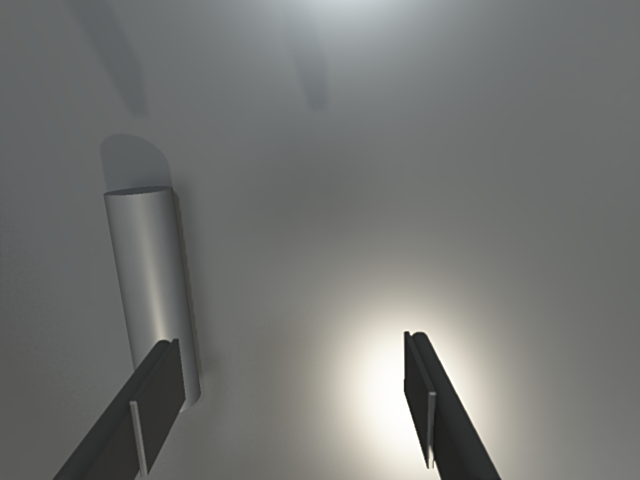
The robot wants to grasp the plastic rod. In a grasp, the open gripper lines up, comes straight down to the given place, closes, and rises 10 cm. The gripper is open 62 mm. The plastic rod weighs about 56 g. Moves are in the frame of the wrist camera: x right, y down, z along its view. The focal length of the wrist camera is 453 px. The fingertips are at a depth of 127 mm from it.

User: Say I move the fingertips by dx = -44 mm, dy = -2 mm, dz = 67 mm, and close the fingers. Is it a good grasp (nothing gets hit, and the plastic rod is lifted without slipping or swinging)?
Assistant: No
